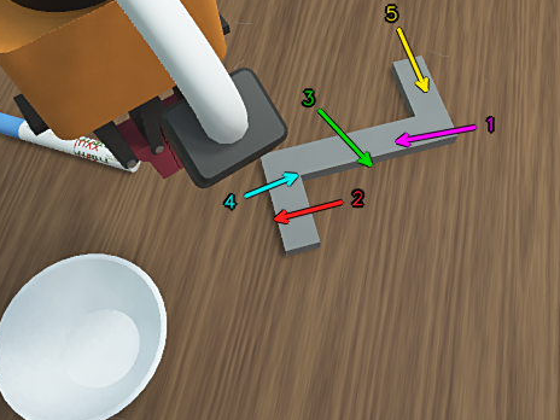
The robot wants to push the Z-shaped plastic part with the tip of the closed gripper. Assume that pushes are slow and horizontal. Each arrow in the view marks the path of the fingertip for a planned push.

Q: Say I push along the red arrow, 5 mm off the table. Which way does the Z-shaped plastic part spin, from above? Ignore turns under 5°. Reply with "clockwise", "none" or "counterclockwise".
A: clockwise
